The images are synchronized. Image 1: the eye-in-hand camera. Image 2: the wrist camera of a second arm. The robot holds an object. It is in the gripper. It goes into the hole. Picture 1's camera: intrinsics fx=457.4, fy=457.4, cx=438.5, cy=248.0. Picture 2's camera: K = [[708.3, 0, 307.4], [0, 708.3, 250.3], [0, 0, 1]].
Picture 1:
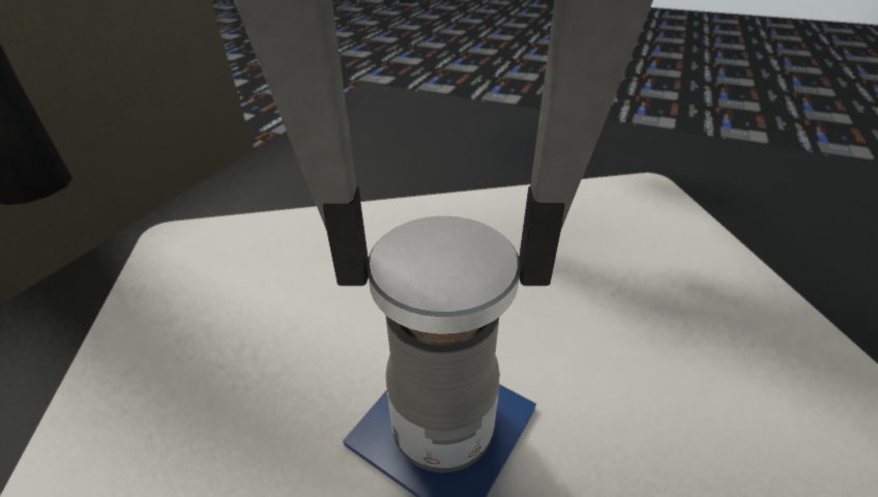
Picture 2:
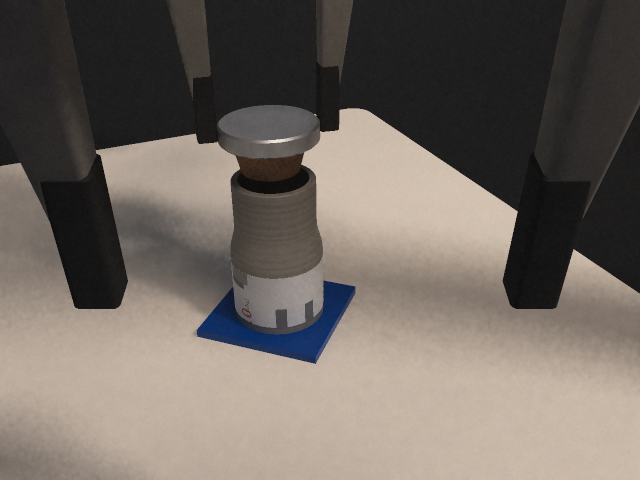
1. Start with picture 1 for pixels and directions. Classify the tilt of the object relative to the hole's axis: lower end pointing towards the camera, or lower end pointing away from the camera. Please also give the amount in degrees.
0°

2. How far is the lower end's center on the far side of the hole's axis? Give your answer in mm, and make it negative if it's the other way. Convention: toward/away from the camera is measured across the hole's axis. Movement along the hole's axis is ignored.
-4.3
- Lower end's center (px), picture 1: (443, 310)
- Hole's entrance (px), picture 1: (442, 307)
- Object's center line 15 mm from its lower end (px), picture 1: (443, 278)
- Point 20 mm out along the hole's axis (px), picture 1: (442, 263)
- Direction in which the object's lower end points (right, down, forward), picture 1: [0.01, 0.78, 0.63]
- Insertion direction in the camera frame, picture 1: [0.01, 0.78, 0.63]
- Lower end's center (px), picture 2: (270, 168)
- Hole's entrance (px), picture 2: (273, 177)
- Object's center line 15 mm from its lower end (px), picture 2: (269, 138)
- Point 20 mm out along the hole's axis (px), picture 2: (271, 137)
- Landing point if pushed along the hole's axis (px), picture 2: (270, 174)
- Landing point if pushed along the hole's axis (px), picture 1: (443, 316)

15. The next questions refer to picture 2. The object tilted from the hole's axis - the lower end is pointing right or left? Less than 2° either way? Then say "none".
none
